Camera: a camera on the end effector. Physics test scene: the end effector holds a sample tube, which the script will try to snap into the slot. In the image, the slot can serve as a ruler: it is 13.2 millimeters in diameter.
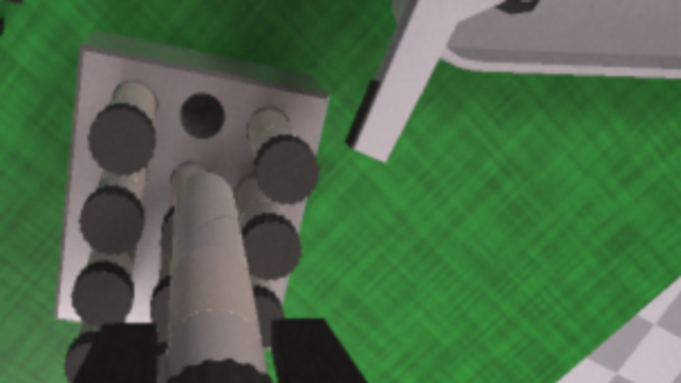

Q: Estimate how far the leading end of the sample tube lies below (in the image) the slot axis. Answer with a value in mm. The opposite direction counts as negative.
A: +2.7
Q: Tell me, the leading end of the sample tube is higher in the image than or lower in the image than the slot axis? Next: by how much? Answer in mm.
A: 2.7 mm lower
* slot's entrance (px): (202, 116)
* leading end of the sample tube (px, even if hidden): (204, 200)
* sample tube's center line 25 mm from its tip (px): (207, 237)
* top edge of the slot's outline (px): (201, 92)
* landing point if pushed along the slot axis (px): (199, 125)
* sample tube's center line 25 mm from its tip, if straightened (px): (207, 237)
